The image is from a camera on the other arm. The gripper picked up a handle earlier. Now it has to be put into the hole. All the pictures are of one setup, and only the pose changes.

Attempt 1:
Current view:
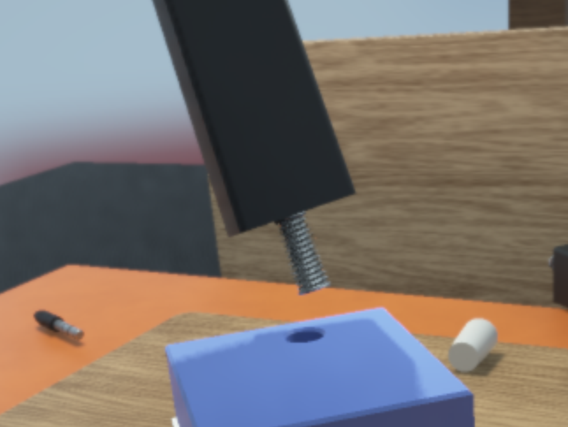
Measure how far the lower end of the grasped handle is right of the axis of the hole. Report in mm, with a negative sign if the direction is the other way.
4
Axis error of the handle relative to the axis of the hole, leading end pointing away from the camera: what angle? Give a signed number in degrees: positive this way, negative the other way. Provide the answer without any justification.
-13
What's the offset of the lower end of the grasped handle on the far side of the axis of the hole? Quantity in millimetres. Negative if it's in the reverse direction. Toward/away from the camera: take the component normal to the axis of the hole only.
2
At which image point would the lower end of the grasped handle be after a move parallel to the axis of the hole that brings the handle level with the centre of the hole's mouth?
[318, 330]
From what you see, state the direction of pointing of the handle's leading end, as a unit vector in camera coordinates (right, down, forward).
[0.32, 0.93, 0.17]

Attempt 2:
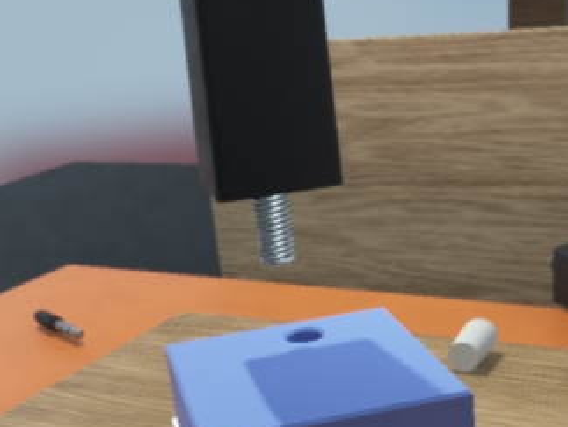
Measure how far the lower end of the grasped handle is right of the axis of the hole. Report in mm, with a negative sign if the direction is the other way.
-5
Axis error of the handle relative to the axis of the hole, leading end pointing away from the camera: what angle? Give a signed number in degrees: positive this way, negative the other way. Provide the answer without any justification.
0
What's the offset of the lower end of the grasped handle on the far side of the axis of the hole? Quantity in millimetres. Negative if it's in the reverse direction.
-1
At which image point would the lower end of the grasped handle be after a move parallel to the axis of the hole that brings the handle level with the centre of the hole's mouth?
[286, 337]
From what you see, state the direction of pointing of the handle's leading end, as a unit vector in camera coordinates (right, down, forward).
[0.10, 0.91, 0.40]

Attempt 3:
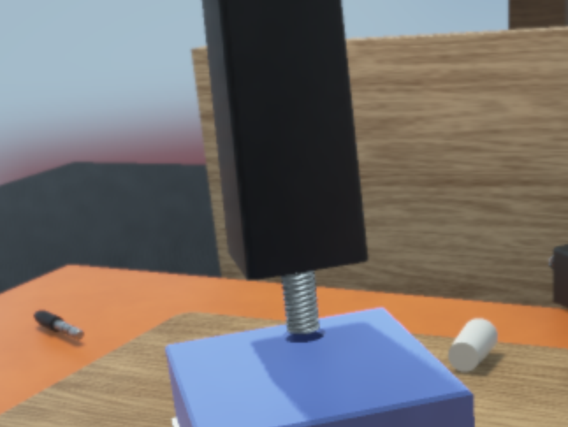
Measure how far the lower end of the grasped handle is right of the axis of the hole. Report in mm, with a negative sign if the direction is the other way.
0
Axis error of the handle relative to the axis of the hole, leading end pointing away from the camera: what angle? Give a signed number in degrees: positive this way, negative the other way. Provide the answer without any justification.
0
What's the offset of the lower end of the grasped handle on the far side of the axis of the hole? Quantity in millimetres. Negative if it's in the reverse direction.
0
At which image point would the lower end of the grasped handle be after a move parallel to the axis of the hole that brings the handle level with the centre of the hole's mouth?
[303, 334]
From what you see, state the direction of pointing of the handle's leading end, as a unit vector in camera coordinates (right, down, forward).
[0.10, 0.91, 0.40]

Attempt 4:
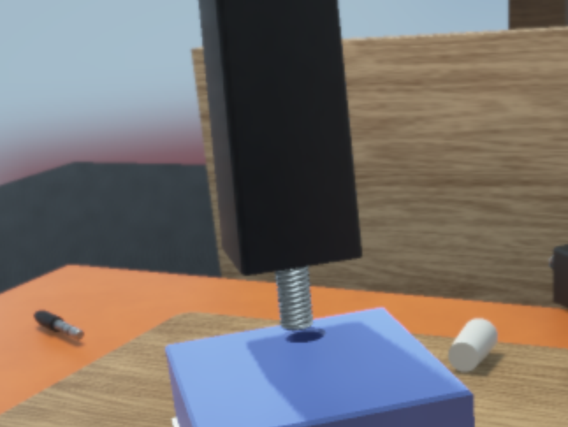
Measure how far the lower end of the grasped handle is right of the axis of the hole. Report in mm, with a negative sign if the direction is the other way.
-2
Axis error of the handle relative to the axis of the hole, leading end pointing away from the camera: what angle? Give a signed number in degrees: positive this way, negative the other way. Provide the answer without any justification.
0
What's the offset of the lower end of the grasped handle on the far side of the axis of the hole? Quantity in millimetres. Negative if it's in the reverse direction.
1
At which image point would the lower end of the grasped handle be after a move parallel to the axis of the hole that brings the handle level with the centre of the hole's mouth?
[297, 334]
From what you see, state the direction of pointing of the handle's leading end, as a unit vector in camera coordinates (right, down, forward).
[0.09, 0.91, 0.40]

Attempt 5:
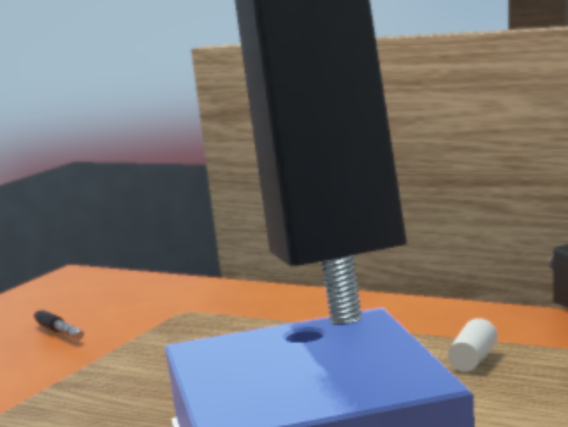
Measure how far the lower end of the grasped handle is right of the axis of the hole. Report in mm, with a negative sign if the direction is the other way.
13
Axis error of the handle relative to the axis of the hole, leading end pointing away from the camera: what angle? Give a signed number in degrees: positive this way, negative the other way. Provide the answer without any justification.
-6
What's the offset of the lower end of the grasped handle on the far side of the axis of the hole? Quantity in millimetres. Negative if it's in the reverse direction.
7
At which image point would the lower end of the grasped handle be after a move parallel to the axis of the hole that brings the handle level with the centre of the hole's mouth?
[346, 322]
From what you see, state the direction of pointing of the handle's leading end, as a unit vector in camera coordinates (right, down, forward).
[0.15, 0.94, 0.30]

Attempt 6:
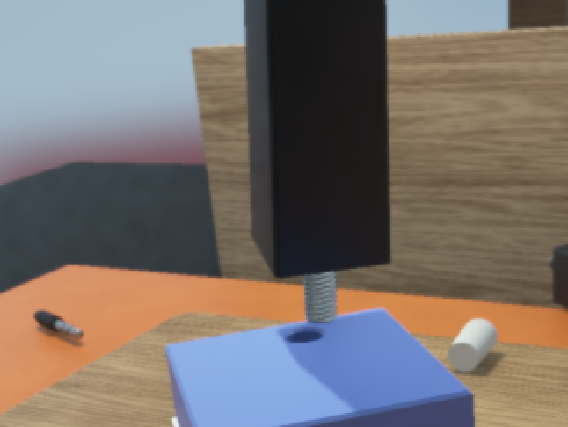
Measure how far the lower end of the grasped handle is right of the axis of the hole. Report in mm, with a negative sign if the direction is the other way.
5
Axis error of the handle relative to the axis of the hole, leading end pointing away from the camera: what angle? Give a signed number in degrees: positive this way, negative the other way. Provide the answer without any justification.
7
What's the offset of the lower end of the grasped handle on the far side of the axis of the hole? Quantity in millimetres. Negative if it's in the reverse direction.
12
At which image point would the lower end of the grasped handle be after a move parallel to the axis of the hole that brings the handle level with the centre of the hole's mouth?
[321, 319]
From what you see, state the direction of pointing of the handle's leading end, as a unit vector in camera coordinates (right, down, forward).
[0.03, 0.86, 0.51]

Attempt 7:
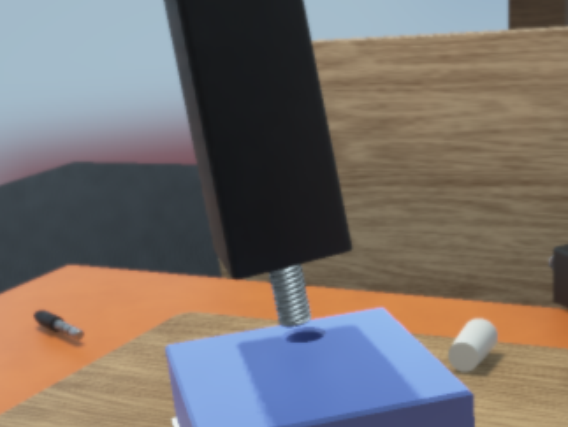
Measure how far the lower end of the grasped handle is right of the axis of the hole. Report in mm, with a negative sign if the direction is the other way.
-2
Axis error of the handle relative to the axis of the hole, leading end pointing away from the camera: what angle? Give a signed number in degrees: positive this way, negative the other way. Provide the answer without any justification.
2
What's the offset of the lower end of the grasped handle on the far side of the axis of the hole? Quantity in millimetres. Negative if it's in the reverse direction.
1
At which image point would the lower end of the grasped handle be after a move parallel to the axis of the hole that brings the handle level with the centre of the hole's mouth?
[296, 333]
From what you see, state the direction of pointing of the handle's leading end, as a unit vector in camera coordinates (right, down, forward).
[0.18, 0.88, 0.43]
